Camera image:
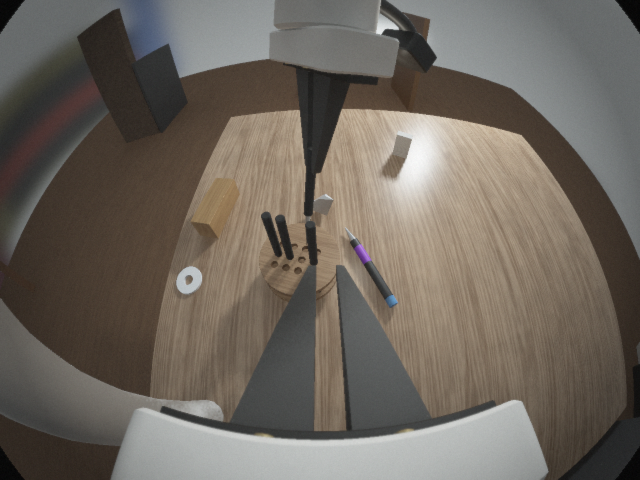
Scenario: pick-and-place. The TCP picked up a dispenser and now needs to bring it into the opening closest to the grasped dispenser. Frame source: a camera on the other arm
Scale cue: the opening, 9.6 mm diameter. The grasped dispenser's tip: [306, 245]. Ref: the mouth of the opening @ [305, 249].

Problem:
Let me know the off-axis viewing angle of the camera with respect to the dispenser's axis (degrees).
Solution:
41 degrees
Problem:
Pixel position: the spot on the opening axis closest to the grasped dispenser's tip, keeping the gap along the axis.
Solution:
[305, 247]
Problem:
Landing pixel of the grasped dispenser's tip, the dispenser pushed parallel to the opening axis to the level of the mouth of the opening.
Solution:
[306, 246]
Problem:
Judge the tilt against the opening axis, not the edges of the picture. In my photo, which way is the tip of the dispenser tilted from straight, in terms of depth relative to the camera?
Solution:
Toward the camera
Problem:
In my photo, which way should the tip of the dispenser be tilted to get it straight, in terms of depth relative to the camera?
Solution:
Away from the camera
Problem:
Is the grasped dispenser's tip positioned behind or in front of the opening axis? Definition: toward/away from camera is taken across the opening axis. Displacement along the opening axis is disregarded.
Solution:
Behind
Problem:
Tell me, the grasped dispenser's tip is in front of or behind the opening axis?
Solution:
Behind
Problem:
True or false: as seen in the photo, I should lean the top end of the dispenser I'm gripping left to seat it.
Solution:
True
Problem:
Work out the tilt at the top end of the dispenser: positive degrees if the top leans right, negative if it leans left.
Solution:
+7°
